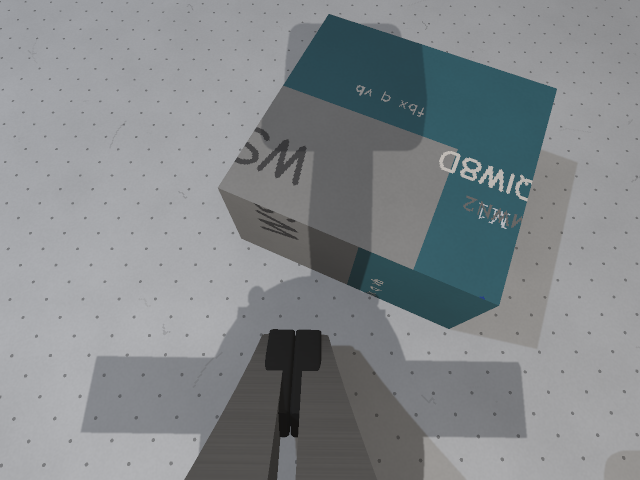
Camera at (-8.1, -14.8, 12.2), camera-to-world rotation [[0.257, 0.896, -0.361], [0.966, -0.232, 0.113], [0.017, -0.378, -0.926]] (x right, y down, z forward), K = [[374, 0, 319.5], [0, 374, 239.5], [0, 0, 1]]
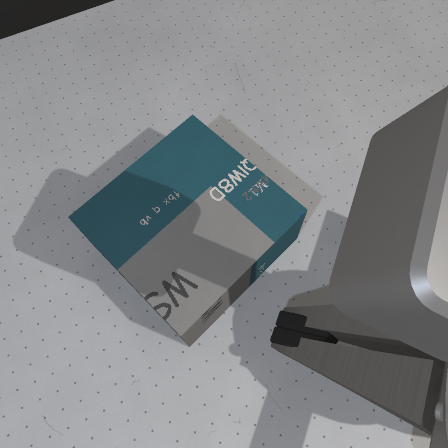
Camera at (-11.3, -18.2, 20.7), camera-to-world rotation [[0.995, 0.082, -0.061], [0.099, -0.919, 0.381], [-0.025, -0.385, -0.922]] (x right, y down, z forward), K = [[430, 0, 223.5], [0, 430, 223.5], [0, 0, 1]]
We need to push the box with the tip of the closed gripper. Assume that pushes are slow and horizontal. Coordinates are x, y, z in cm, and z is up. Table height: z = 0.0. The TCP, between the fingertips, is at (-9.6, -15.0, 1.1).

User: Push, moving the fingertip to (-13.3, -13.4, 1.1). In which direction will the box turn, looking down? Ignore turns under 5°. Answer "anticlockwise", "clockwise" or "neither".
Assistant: clockwise

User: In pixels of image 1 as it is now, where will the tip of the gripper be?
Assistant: (316, 215)
